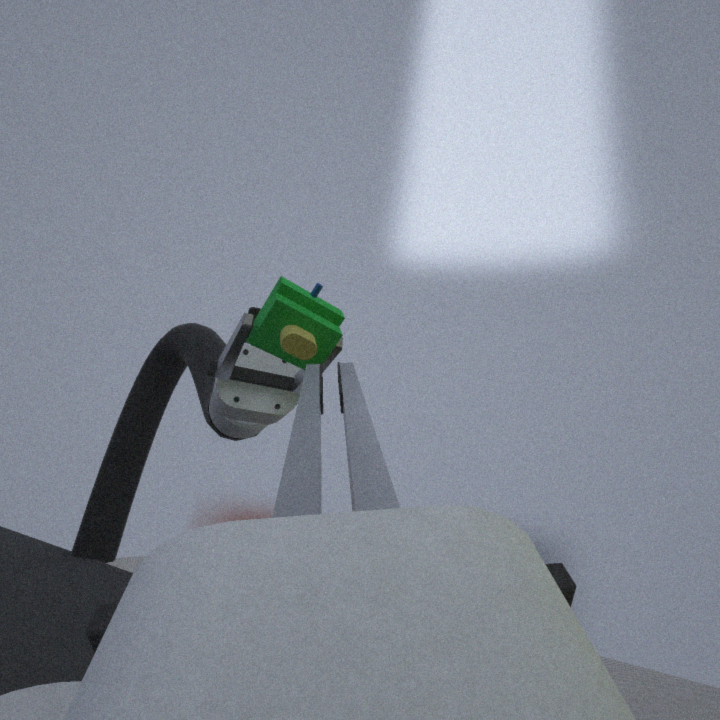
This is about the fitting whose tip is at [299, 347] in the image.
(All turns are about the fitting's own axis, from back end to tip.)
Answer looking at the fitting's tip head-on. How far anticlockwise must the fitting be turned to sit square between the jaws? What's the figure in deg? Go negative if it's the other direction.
+14

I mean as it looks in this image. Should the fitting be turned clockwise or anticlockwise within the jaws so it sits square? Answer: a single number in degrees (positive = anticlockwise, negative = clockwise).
+14

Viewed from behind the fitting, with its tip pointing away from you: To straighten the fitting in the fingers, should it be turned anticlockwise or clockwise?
Clockwise
